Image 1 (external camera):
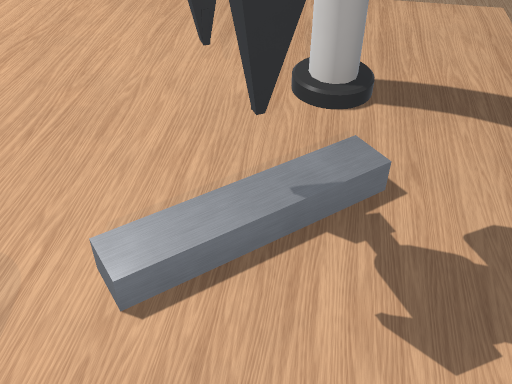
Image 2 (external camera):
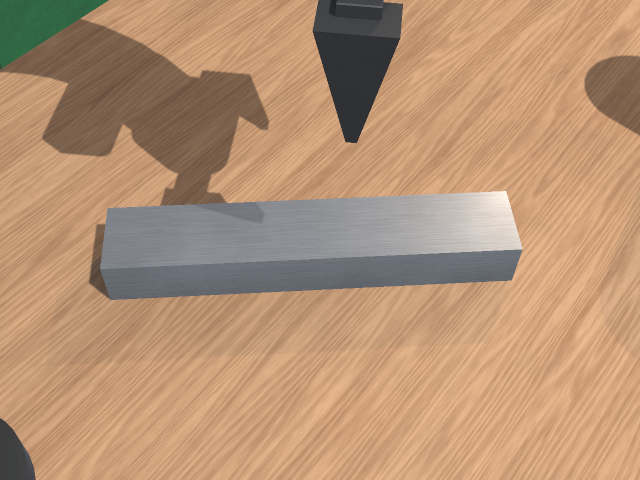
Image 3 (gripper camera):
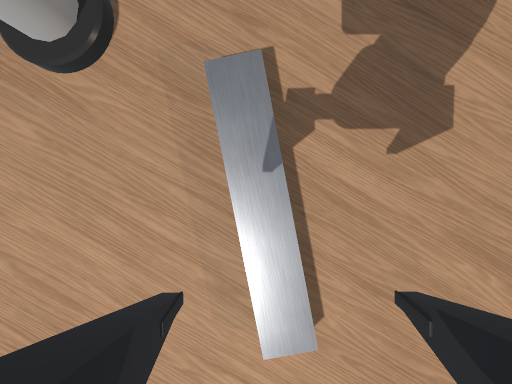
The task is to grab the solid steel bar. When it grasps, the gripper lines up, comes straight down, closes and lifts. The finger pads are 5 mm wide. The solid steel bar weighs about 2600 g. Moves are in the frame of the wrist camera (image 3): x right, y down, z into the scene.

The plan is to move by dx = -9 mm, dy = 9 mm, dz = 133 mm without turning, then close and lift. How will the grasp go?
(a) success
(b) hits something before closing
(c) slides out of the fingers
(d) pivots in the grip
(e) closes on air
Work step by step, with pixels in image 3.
Open fingertips: (213, 251) and (308, 250)
Their height above the table: 9 mm
Way in: clear.
The fingers overlap it by 21 mm from their tips.
Width at the pads: 45 mm
Once gripped, the pads press on it about 10° from head-on.
Weight: about 2600 g
Center of mass: (262, 207), 39 mm horizontally from the middle of where it's gripped
That's more twist than the pads can resist.
Answer: d
